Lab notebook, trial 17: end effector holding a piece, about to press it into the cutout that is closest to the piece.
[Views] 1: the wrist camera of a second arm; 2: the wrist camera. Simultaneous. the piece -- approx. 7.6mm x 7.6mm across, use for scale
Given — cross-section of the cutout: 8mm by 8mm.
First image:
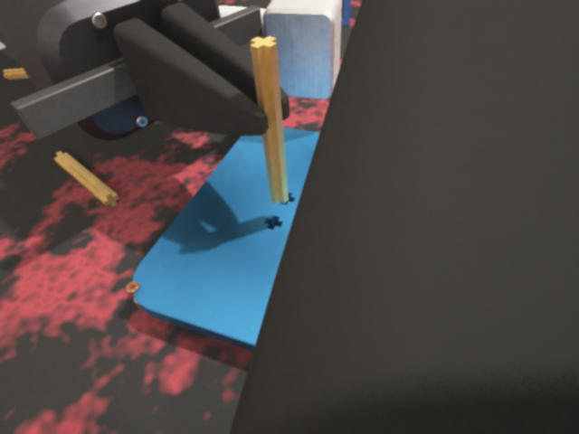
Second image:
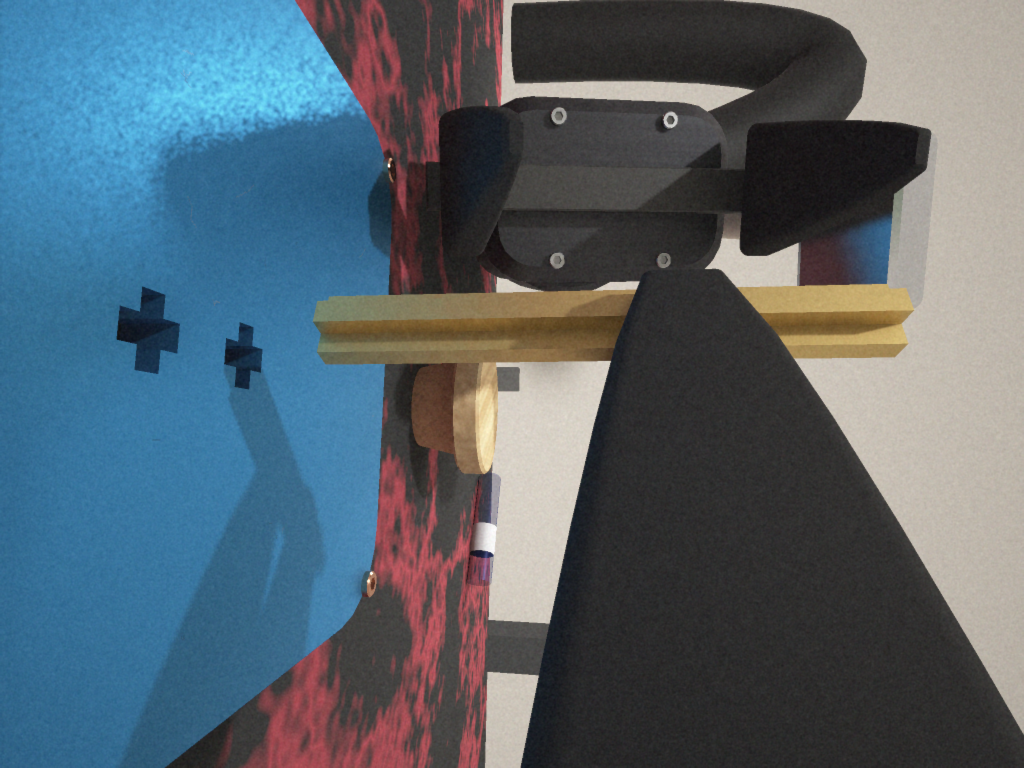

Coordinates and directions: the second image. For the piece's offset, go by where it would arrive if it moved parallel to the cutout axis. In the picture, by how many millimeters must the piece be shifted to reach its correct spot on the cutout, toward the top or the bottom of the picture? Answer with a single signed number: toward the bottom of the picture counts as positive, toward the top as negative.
+3 mm
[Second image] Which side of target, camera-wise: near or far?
Near.
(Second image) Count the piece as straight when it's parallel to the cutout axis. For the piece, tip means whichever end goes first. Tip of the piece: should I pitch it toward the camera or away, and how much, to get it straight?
Away, 2°
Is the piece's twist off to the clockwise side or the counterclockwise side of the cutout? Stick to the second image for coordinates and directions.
clockwise
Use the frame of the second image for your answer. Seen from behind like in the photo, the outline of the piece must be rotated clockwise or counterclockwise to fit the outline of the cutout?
counterclockwise
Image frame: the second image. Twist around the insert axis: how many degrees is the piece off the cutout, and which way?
22°, clockwise
